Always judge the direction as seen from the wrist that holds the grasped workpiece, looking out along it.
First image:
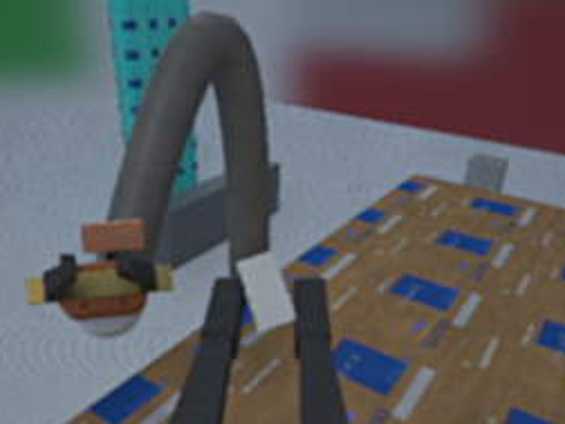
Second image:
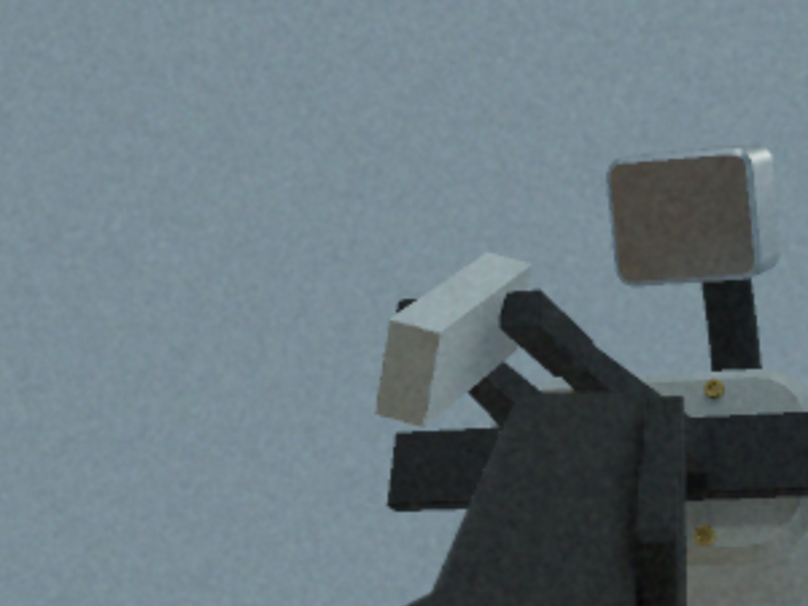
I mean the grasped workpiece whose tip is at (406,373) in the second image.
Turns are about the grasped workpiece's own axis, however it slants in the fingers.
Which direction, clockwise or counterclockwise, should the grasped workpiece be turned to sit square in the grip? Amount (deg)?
clockwise, 20 degrees
